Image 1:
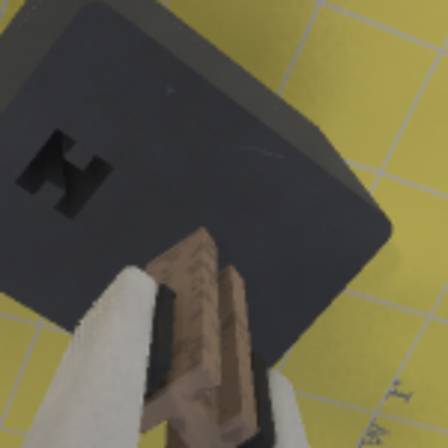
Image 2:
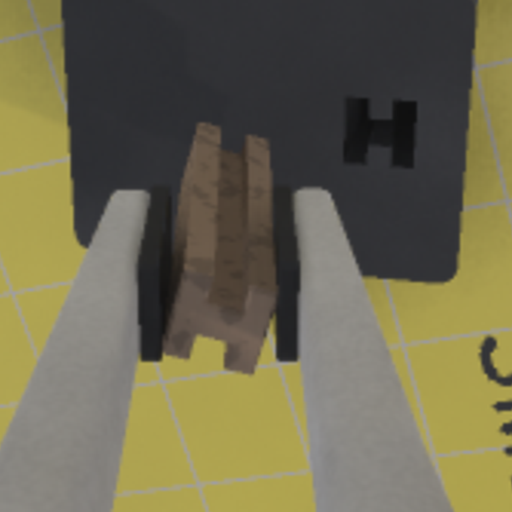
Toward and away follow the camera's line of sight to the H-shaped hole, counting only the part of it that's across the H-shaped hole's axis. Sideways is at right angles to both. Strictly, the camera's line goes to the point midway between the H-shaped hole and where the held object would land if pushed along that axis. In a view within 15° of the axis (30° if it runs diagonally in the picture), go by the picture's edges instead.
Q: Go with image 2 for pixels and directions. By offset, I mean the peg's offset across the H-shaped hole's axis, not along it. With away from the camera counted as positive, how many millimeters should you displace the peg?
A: -10.7 mm

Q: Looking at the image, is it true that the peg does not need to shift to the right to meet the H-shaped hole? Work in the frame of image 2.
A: No

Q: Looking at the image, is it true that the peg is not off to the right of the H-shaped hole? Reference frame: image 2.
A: Yes

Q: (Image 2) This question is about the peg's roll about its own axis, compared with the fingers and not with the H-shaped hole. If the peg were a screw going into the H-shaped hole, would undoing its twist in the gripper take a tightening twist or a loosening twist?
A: It would take a loosening twist of 16 degrees.

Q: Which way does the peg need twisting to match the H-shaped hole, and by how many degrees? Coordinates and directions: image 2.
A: Counterclockwise, 16°

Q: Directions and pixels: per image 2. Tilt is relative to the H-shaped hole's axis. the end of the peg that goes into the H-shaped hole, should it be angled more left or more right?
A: right
